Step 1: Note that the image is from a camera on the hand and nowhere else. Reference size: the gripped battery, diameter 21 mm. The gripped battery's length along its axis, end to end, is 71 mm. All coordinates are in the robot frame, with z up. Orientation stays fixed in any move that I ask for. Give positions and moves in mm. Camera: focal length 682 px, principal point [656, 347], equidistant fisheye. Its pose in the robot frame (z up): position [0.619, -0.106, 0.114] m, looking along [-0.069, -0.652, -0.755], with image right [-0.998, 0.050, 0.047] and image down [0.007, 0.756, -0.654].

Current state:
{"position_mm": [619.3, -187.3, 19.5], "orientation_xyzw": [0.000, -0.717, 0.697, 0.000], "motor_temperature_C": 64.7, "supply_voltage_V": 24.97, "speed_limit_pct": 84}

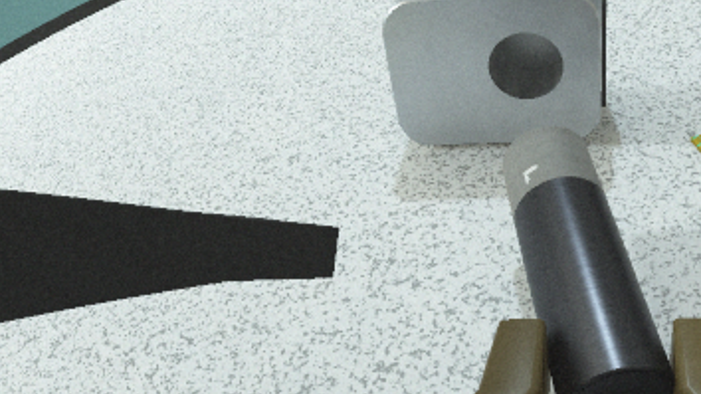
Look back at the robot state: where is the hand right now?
[619.3, -187.3, 19.5]
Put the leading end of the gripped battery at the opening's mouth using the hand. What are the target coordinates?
[628.2, -230.6, 24.2]
